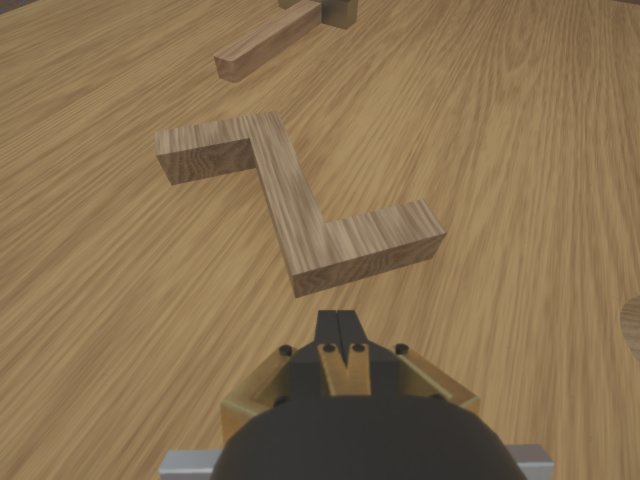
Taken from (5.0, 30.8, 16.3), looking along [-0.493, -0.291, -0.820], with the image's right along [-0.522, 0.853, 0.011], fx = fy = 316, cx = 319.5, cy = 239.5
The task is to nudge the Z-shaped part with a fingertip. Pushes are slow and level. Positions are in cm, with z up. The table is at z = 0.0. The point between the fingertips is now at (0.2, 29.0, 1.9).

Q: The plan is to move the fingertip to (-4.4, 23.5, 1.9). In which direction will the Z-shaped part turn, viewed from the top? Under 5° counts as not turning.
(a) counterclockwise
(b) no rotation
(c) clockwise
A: b
